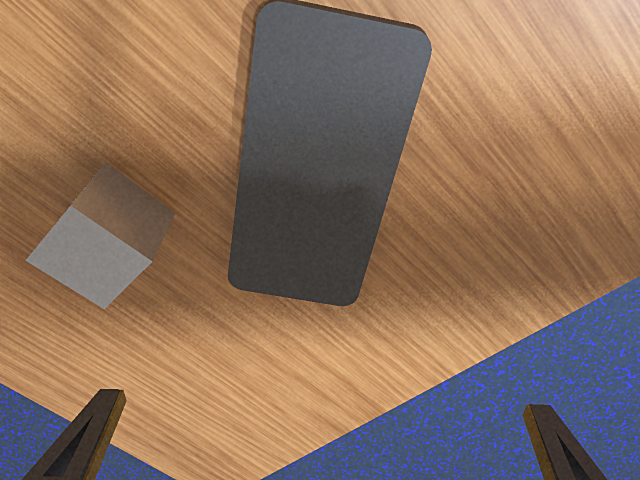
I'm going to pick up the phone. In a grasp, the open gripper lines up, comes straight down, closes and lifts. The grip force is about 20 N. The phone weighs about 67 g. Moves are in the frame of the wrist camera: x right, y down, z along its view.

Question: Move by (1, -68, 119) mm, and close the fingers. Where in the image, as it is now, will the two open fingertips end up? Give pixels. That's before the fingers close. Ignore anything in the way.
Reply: (222, 173) and (427, 179)

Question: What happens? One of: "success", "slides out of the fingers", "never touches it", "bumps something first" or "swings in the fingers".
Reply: success

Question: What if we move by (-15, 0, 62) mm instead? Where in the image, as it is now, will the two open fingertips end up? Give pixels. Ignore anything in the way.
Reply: (145, 344) and (412, 353)

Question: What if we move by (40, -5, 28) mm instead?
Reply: (299, 350) and (627, 362)

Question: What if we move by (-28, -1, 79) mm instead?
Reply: (126, 332) and (370, 340)

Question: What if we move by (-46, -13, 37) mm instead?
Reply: (18, 316) and (324, 326)

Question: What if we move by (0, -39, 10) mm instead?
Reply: (139, 230) and (509, 242)

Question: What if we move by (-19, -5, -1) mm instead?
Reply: (43, 377) and (445, 391)
